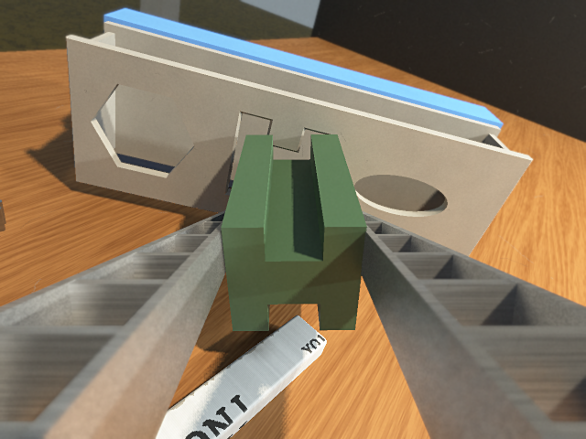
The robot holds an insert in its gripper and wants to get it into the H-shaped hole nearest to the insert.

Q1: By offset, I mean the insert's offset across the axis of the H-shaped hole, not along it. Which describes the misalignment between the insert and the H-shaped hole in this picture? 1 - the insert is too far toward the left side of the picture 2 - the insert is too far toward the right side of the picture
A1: 2
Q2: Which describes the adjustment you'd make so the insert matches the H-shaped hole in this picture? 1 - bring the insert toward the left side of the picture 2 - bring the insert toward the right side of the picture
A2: 1
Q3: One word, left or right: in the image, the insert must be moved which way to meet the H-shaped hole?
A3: left
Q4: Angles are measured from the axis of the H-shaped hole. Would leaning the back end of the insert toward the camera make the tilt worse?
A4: Yes
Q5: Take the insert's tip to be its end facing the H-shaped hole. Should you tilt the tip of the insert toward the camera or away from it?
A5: toward
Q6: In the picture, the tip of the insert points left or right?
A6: left
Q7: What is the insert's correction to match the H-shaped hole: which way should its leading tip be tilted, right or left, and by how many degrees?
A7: Right, 2 degrees
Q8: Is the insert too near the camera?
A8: No
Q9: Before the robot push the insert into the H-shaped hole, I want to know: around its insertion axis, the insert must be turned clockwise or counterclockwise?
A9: Clockwise
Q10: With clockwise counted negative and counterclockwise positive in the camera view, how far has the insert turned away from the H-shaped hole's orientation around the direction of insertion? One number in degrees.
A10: +14°
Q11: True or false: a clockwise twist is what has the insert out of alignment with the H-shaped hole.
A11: False
